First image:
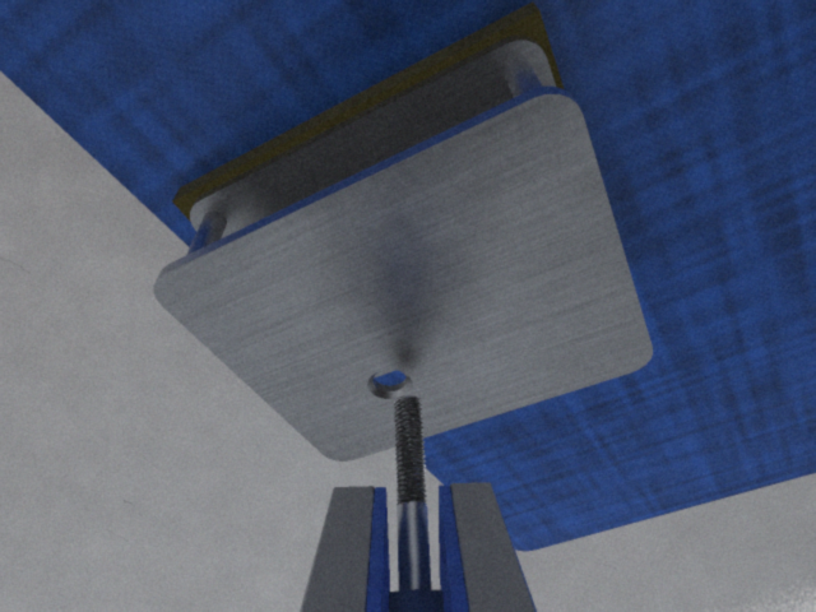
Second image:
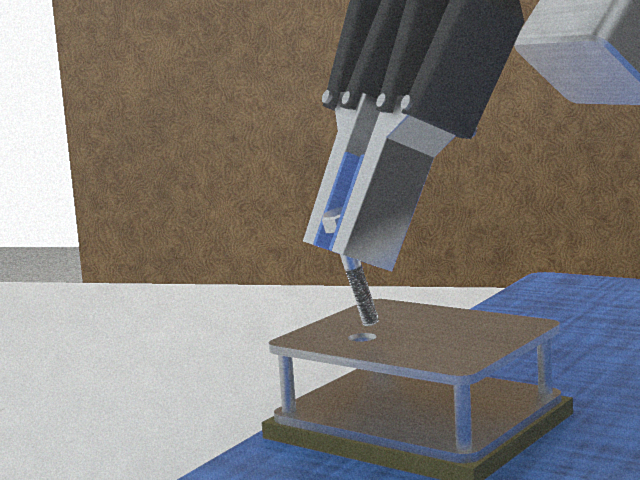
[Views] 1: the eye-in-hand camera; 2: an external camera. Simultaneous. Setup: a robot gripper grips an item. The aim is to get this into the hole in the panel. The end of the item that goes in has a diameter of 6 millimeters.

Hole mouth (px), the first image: (390, 384)
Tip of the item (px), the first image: (408, 400)
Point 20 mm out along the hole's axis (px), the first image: (390, 464)
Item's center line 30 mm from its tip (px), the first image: (413, 555)
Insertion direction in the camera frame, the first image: [-0.03, -0.66, 0.75]
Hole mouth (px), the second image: (362, 337)
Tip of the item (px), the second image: (371, 322)
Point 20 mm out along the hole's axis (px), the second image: (358, 280)
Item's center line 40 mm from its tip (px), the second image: (336, 215)
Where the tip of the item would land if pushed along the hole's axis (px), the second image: (372, 338)
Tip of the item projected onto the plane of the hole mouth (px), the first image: (407, 379)

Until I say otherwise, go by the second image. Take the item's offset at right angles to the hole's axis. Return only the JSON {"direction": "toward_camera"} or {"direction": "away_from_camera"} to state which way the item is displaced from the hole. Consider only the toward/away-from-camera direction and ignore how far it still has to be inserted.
{"direction": "toward_camera"}

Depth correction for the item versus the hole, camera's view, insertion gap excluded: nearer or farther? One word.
farther

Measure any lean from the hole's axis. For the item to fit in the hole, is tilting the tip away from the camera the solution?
No

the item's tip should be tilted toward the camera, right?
yes
